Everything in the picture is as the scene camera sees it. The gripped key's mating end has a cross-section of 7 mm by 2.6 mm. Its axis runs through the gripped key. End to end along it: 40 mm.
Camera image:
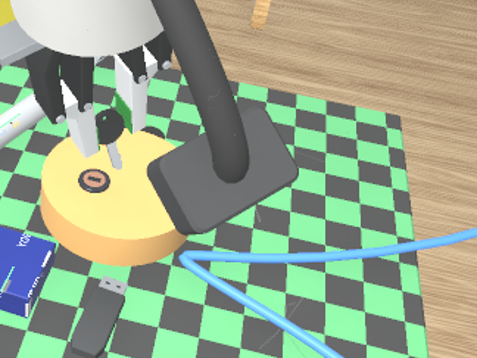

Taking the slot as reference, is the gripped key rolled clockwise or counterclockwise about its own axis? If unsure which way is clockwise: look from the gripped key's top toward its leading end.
counterclockwise
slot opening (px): [94, 179]
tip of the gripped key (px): [119, 168]
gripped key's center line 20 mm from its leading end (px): [111, 141]
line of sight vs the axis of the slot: 46 deg
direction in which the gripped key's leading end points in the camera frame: [0.25, 0.79, 0.56]
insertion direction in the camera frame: [-0.08, 0.77, 0.64]
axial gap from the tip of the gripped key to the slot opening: 9.1 mm
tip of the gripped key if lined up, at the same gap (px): [95, 167]
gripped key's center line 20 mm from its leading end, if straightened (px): [123, 142]
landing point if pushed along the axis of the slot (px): [118, 179]
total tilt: 20 deg
